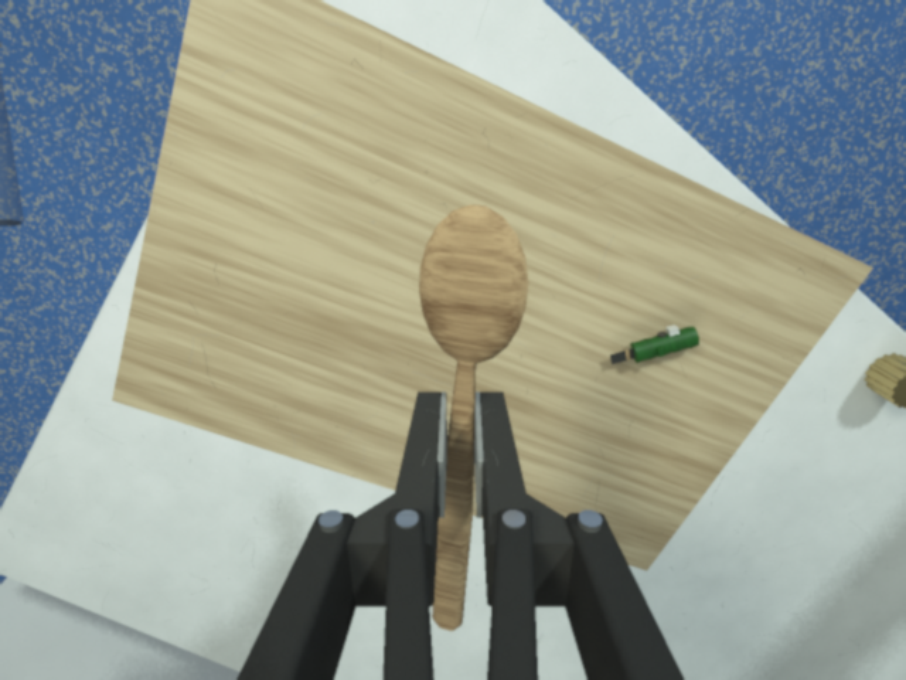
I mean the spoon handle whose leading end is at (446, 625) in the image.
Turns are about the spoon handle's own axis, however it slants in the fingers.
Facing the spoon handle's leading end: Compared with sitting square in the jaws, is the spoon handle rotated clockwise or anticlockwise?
Anticlockwise
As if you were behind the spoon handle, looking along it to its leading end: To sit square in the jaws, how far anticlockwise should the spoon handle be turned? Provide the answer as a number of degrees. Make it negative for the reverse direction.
+14
